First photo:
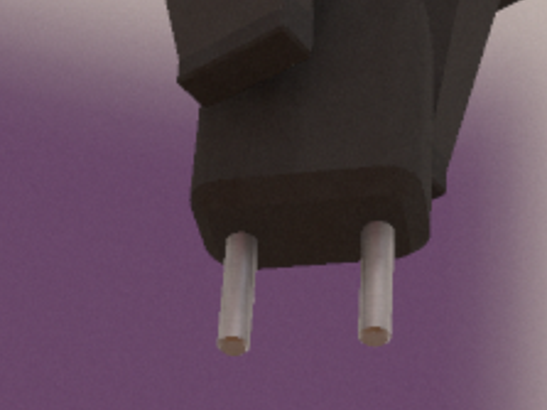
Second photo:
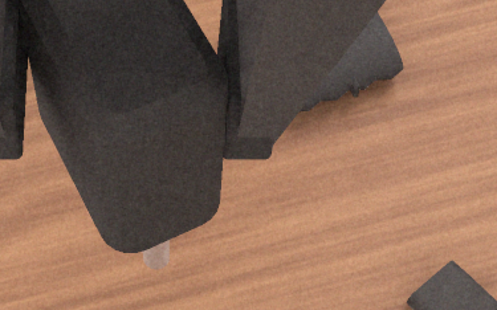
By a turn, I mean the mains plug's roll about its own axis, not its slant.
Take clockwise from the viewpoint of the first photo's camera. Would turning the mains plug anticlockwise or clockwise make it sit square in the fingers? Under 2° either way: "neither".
Anticlockwise
